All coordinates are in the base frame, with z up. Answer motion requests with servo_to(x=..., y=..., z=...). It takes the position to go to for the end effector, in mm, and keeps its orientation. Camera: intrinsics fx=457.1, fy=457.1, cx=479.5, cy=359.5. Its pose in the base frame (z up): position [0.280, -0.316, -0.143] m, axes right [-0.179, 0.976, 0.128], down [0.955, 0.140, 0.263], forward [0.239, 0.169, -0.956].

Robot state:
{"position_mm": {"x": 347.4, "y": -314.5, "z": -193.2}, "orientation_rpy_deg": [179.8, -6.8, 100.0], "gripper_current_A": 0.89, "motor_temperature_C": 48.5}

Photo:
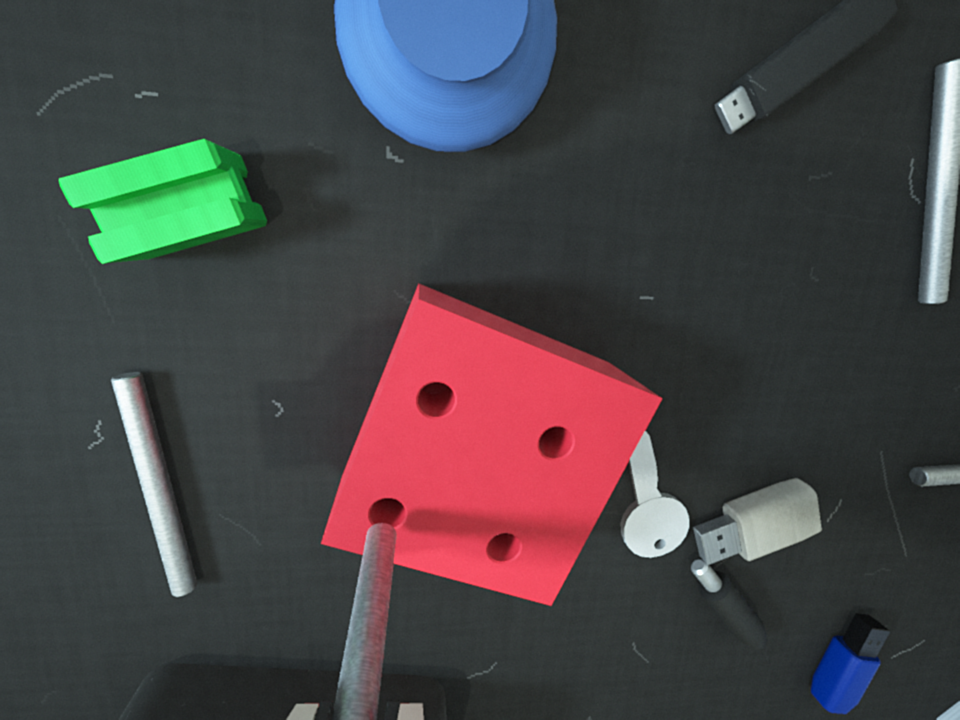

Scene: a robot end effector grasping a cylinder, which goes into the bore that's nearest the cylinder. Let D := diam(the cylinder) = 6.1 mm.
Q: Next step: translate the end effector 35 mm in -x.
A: servo_to(x=312.4, y=-314.5, z=-193.2)

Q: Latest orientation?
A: [179.8, -6.8, 100.0]

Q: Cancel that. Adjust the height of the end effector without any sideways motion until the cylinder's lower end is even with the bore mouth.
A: servo_to(x=347.4, y=-314.5, z=-198.0)
